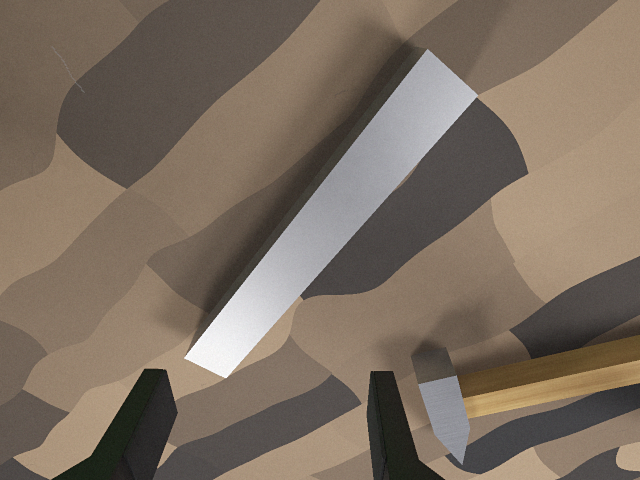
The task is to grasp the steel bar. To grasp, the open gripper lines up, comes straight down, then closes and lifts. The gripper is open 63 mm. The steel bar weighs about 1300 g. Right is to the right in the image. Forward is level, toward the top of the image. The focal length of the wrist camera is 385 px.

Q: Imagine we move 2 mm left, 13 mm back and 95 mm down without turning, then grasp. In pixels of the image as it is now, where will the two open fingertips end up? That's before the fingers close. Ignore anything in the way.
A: [232, 265] and [346, 266]

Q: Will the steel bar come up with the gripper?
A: No.

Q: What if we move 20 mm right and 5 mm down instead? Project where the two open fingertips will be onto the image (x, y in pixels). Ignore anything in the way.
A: [236, 378] and [425, 380]

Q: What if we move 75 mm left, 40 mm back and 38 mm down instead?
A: [53, 382] and [190, 383]

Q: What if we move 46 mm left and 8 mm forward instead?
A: [21, 372] and [222, 374]

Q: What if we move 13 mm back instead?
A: [179, 417] and [365, 419]

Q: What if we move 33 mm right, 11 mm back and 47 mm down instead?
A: [289, 320] and [431, 322]

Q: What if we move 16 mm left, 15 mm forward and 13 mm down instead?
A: [130, 329] and [319, 330]

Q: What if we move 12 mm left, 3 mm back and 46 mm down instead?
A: [183, 306] and [329, 308]
